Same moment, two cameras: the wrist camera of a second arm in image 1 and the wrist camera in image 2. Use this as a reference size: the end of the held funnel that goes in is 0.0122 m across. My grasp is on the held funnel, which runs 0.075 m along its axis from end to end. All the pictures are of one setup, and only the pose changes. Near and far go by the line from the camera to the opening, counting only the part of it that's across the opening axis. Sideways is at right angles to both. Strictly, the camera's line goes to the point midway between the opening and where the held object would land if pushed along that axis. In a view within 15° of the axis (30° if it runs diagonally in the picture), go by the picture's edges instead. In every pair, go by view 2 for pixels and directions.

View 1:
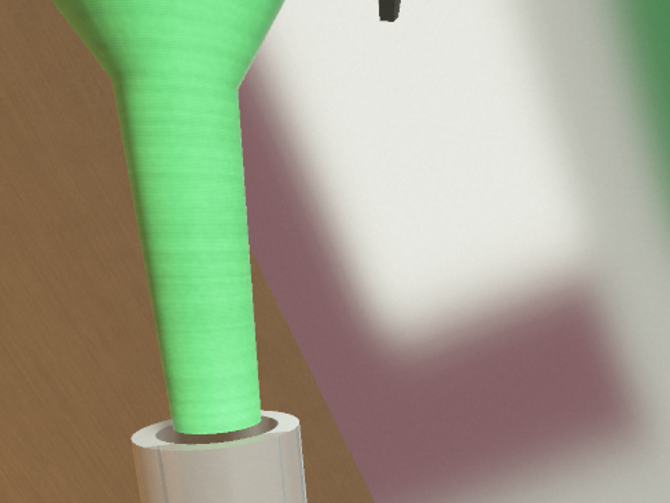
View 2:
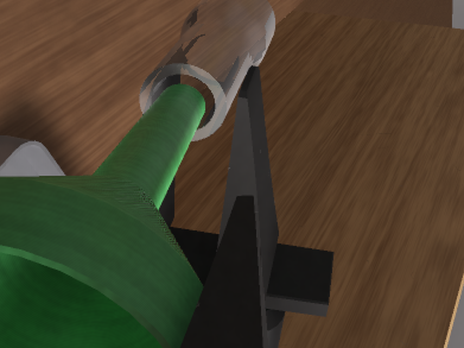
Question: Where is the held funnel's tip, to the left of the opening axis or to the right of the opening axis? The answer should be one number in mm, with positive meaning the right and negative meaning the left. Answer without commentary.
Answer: 0.0
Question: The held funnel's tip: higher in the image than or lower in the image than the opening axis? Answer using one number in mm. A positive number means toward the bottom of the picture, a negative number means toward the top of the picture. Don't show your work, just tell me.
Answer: 0.0
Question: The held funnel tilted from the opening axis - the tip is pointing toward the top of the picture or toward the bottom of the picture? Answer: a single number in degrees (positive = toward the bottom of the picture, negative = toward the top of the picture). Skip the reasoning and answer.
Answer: 0.0

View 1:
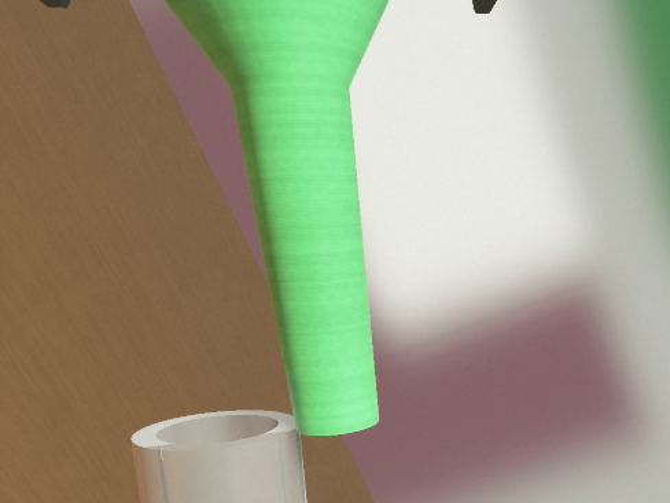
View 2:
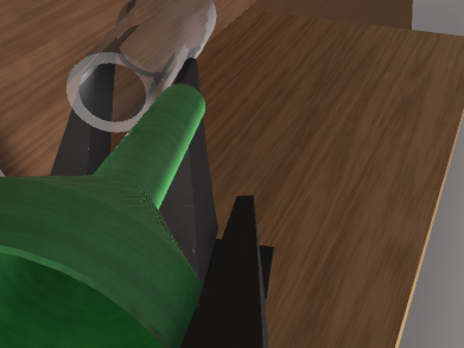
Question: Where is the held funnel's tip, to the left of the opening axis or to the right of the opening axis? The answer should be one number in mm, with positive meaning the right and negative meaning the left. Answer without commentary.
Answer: 14.2
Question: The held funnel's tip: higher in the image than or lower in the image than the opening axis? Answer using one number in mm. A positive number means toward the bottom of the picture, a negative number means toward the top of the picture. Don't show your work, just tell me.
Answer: 3.1
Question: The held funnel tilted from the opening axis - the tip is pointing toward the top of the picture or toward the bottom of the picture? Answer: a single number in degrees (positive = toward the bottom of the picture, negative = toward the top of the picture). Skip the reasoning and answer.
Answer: -0.1

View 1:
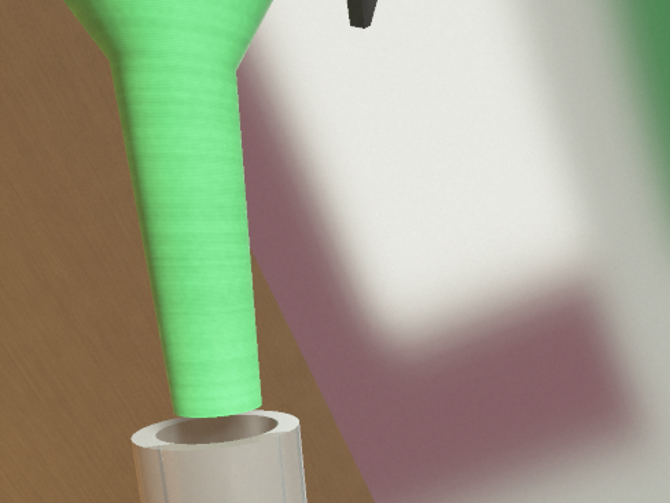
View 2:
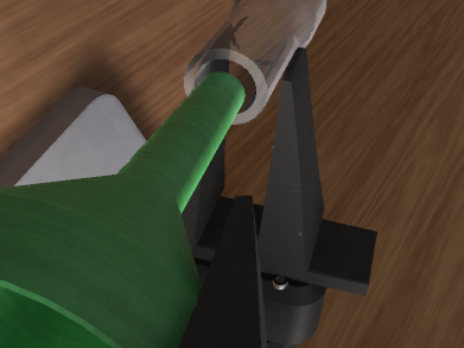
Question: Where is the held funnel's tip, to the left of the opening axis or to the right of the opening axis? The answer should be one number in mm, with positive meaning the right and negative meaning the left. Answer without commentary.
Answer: 0.0
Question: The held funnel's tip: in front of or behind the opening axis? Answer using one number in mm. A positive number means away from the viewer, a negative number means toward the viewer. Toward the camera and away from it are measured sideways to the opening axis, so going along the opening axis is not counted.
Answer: -0.3

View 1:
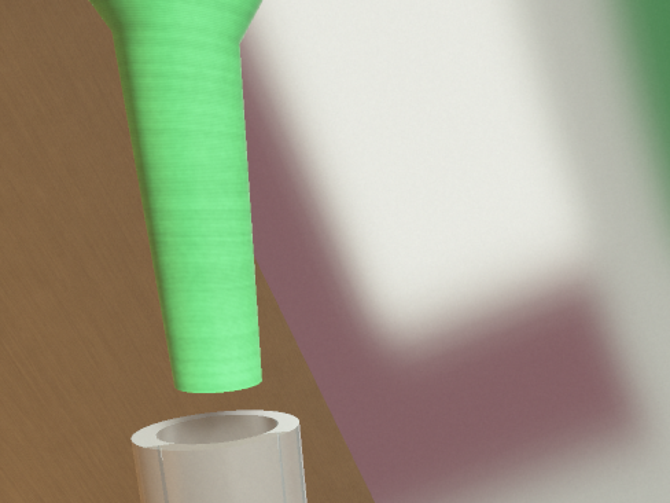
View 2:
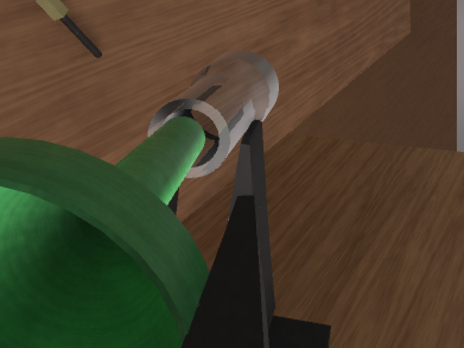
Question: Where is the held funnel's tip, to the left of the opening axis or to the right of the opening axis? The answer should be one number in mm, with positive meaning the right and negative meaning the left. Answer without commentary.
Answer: 0.2
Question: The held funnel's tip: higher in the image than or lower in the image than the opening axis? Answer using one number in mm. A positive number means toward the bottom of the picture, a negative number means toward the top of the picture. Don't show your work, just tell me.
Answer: -1.8
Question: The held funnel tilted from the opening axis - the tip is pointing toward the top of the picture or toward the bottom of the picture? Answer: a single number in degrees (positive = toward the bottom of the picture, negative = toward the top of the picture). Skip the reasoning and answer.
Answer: -2.8

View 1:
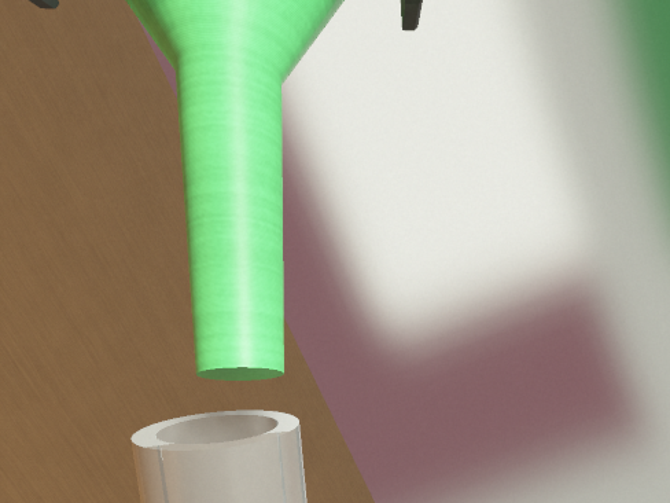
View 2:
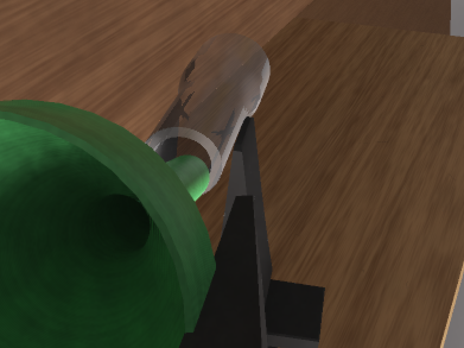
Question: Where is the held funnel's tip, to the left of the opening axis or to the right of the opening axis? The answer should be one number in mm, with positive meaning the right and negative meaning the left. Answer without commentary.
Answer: 2.6
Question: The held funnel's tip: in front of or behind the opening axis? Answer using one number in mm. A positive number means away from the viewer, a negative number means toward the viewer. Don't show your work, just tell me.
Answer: -1.8
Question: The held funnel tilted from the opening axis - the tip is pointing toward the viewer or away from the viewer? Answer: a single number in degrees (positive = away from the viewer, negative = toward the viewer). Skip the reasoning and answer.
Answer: 17.5
